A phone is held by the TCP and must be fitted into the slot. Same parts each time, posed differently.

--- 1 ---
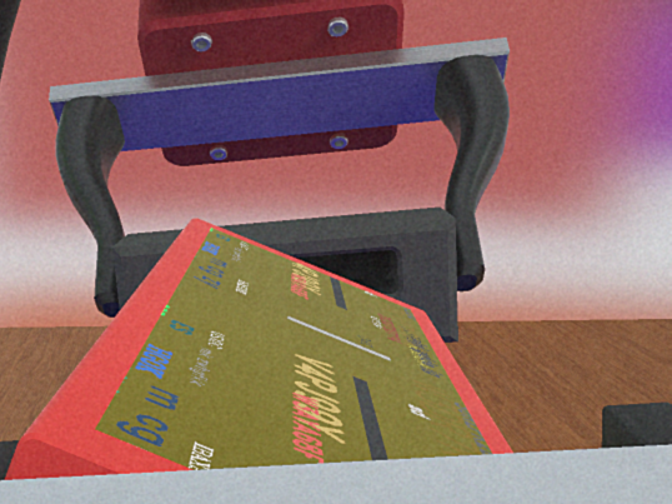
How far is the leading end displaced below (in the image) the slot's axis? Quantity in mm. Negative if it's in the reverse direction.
-3
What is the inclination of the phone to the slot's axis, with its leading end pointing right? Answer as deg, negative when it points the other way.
0
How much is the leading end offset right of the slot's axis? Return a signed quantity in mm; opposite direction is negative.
4
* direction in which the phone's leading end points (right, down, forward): [0.11, -0.27, 0.96]

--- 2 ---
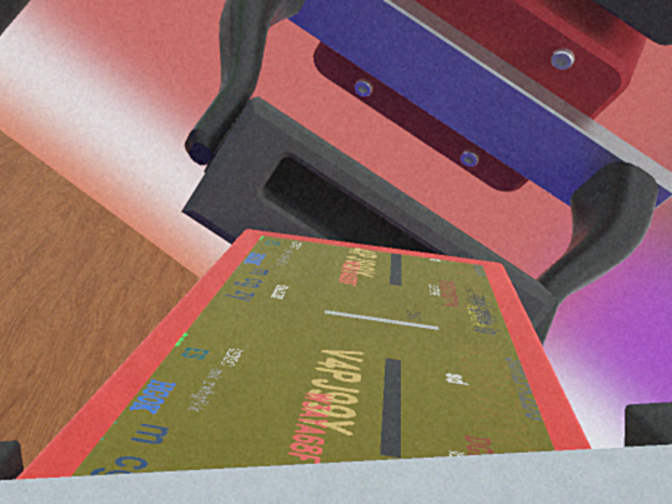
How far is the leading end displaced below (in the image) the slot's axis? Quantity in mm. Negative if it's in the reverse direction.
3
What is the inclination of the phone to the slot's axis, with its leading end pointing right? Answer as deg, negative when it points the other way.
4
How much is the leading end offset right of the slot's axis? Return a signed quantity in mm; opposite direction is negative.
-2
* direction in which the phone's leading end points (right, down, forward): [0.22, -0.30, 0.93]

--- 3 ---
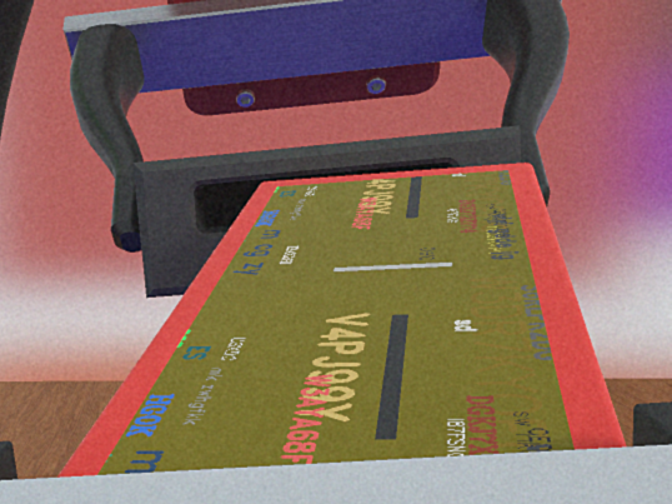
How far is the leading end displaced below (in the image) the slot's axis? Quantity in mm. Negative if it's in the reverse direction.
-1
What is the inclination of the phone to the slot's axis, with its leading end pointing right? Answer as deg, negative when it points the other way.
8
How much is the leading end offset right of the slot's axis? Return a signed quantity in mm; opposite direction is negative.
12
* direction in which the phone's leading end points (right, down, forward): [0.24, -0.41, 0.88]

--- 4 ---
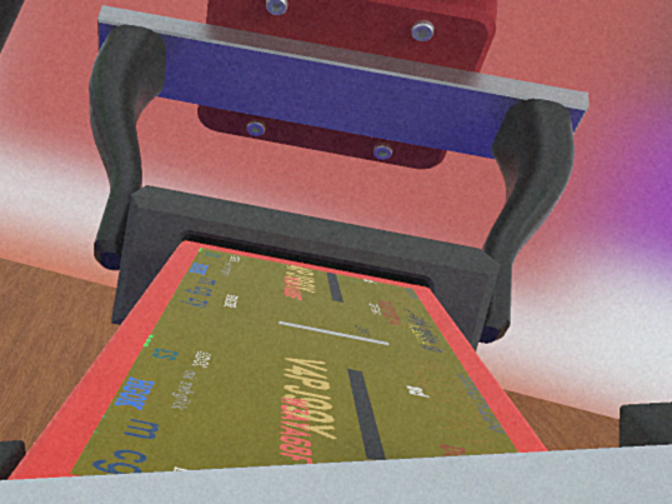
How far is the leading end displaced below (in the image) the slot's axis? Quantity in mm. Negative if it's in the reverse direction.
0
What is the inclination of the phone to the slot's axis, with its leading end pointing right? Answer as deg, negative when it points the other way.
0
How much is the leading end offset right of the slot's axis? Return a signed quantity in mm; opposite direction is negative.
0
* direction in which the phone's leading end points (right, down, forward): [0.11, -0.27, 0.96]
